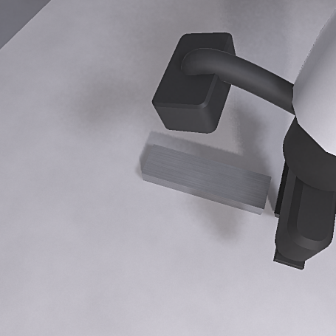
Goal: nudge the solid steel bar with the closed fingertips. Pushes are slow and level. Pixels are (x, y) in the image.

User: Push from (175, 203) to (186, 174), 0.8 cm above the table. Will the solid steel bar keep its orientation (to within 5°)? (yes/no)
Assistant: no
